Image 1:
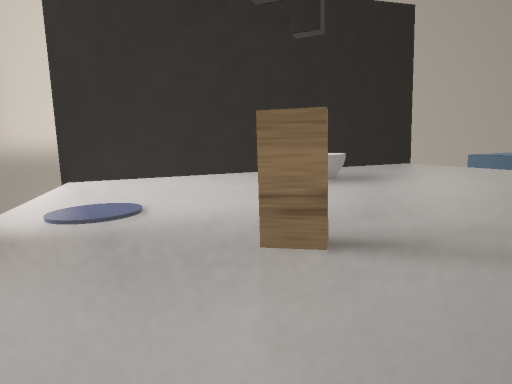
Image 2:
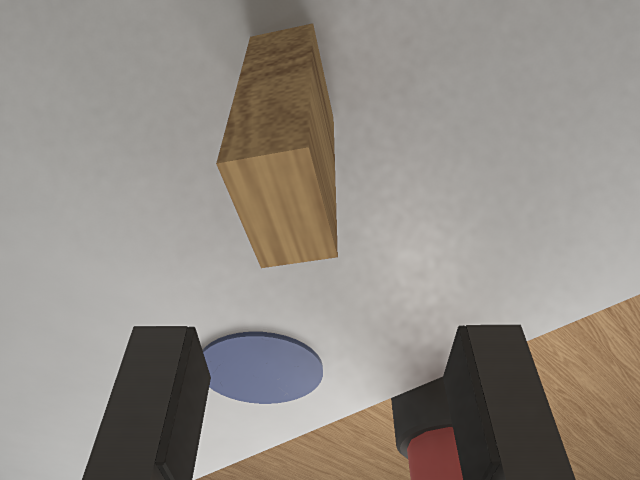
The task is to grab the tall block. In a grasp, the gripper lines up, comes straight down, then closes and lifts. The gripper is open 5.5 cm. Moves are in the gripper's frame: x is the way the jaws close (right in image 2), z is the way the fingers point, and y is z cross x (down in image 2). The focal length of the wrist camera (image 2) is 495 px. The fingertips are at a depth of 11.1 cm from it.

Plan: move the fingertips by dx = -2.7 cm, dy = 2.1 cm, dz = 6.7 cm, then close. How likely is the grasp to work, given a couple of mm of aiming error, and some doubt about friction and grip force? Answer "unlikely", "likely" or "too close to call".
unlikely

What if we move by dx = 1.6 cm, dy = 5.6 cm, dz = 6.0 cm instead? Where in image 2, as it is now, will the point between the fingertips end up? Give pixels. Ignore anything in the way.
(366, 301)

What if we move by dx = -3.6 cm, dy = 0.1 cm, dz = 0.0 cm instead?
(166, 355)

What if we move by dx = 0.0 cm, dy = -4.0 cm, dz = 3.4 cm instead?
(325, 112)
